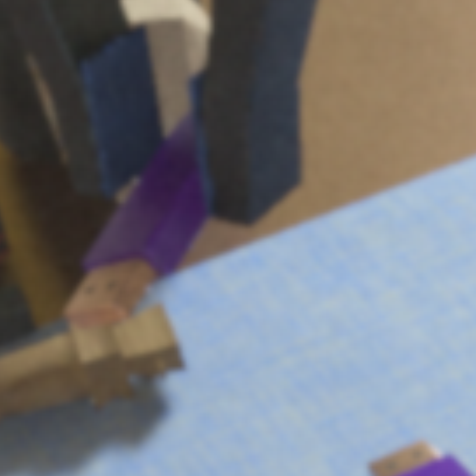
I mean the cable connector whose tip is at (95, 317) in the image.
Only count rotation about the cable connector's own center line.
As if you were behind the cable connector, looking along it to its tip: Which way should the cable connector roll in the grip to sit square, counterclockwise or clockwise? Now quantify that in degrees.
27.4 deg counterclockwise
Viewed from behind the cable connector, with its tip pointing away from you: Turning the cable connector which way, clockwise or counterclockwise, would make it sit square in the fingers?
Counterclockwise
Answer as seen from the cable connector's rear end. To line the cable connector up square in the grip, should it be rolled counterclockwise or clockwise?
Counterclockwise
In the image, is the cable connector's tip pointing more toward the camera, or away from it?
Toward
